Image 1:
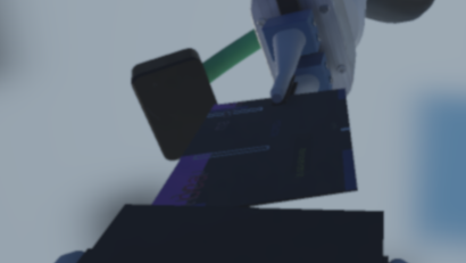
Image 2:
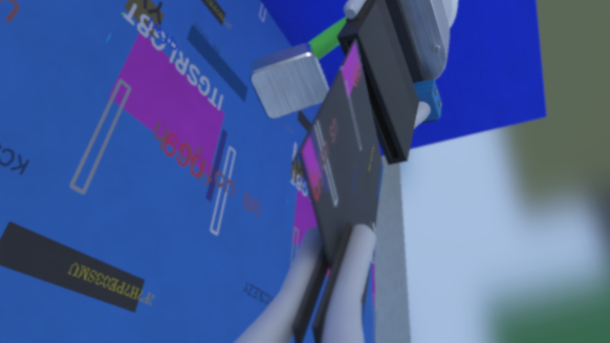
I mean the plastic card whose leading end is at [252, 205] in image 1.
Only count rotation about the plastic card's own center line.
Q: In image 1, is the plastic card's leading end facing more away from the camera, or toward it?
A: Toward
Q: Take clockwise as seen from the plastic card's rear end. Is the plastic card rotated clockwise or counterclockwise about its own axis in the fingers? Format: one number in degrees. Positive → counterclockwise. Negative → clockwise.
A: 8
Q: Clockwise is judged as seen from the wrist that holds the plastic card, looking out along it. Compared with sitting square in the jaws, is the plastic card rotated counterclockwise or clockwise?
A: Counterclockwise
